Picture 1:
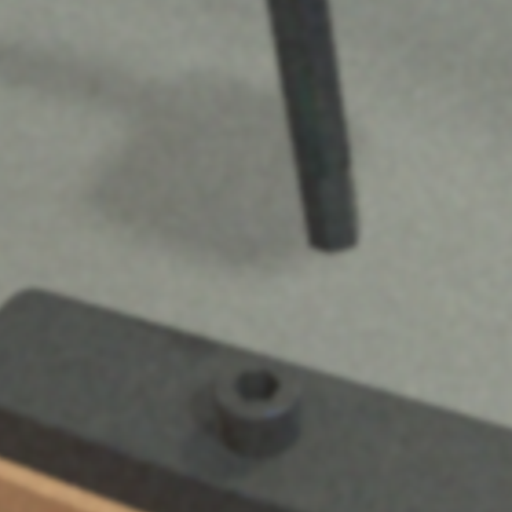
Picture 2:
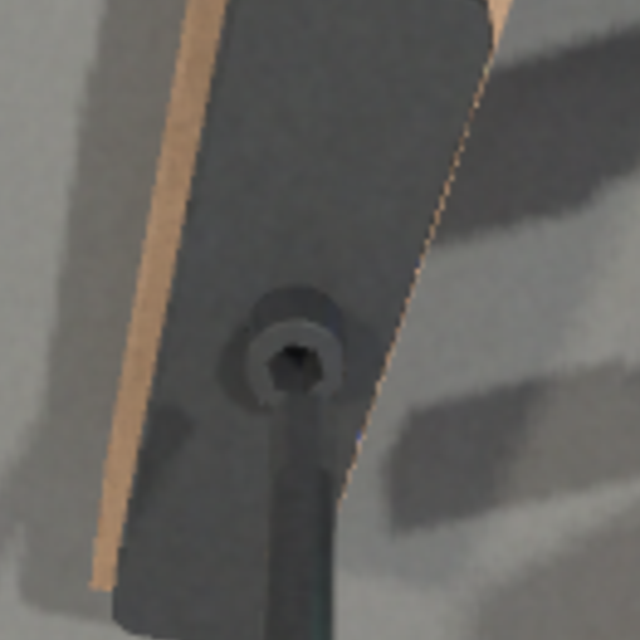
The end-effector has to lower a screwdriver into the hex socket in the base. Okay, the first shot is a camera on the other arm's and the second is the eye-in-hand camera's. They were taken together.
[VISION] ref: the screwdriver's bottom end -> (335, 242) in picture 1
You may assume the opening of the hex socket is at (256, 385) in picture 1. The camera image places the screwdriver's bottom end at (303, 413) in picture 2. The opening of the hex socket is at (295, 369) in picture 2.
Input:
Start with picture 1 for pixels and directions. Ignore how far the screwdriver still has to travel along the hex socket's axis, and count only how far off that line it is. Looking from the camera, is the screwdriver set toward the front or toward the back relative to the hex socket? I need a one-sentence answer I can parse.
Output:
It is set toward the front.
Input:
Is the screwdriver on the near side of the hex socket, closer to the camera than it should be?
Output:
Yes
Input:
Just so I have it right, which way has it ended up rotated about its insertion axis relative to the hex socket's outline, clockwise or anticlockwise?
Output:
Anticlockwise
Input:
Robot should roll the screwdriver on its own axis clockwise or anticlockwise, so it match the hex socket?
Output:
clockwise
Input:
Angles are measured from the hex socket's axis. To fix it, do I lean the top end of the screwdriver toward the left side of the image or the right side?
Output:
Right side
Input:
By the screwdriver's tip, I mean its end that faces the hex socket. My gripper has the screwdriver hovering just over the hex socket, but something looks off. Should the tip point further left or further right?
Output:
Further left.
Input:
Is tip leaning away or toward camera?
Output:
toward
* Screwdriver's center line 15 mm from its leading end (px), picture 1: (317, 124)
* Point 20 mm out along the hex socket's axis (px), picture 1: (248, 259)
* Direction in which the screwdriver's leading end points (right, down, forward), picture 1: [0.14, 0.76, 0.64]
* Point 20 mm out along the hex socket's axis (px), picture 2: (296, 479)
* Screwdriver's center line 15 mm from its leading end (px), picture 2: (300, 528)
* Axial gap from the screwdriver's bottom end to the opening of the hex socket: 24 mm
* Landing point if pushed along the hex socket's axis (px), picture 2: (301, 280)
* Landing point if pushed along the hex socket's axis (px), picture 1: (335, 397)
